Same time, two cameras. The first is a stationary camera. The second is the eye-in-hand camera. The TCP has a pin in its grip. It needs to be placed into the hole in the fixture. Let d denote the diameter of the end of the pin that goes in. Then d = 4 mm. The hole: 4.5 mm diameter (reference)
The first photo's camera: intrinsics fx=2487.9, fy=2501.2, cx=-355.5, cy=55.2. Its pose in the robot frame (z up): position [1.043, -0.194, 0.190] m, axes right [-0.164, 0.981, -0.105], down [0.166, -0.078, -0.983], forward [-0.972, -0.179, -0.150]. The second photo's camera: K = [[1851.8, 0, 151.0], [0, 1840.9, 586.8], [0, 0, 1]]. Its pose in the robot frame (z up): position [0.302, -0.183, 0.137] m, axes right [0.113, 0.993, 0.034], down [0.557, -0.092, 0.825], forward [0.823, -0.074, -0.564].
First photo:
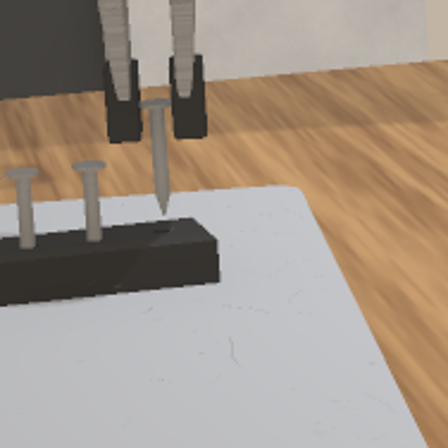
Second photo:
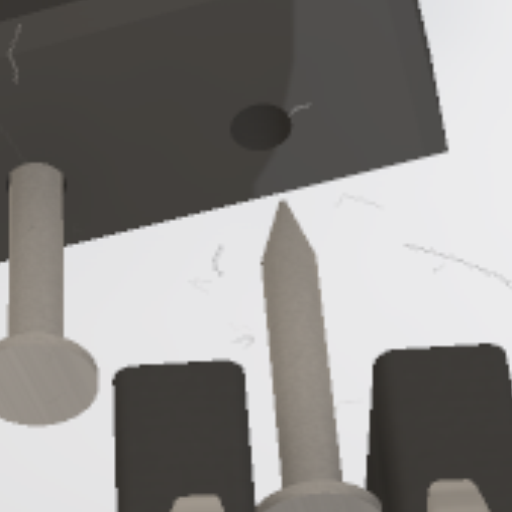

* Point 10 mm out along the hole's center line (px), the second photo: [270, 224]
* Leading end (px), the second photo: [282, 203]
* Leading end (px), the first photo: [164, 215]
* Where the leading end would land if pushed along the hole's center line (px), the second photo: [277, 157]
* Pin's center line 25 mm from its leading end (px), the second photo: [311, 472]
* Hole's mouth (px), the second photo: [261, 127]
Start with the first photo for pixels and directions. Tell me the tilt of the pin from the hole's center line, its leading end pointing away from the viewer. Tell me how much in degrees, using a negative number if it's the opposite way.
0
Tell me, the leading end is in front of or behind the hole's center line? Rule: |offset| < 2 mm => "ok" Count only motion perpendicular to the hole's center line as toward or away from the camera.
In front
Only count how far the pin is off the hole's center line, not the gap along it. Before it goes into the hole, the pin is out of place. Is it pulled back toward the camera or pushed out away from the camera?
Pulled back
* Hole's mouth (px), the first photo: [161, 231]
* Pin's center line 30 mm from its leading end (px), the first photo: [155, 101]
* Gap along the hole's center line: 0.5 cm
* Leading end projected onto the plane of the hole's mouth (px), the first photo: [165, 234]
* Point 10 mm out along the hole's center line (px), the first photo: [158, 194]
